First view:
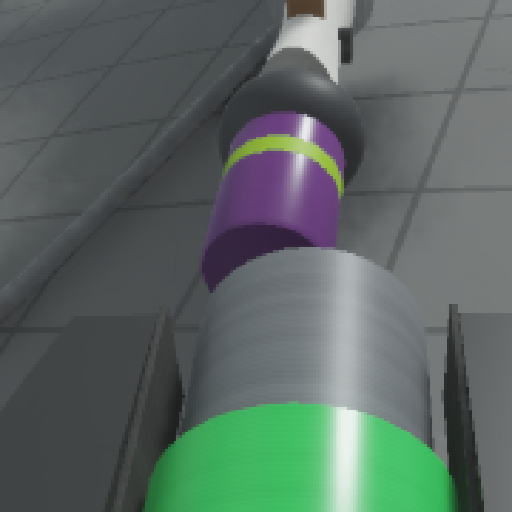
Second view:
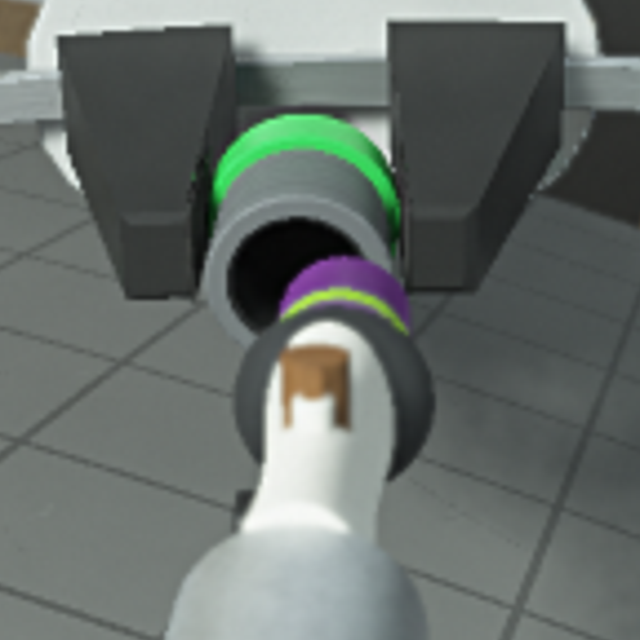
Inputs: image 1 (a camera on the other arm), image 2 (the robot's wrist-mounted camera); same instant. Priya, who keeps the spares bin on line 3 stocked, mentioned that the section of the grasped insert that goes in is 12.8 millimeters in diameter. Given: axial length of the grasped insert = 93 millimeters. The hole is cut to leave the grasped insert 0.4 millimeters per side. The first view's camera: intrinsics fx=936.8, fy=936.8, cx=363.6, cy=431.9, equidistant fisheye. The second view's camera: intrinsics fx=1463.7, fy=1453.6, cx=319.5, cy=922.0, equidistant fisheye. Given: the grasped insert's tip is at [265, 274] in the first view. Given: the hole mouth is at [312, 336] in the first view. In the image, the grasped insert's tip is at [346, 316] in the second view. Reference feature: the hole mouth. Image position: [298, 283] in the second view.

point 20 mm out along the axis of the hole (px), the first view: [321, 211]
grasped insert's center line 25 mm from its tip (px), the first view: [292, 133]
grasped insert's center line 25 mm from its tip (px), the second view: [333, 407]
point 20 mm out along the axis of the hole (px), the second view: [293, 358]
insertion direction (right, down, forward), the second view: [0.01, -0.72, 0.70]
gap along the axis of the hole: 9.3 mm
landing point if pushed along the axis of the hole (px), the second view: [346, 283]
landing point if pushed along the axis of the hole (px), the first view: [256, 338]

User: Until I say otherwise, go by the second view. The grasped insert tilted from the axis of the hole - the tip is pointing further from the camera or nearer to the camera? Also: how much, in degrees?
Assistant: further, 4°

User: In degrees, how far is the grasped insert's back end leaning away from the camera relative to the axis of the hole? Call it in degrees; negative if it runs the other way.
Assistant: -4

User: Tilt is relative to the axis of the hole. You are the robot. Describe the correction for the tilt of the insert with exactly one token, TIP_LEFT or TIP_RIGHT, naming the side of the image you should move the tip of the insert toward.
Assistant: TIP_LEFT
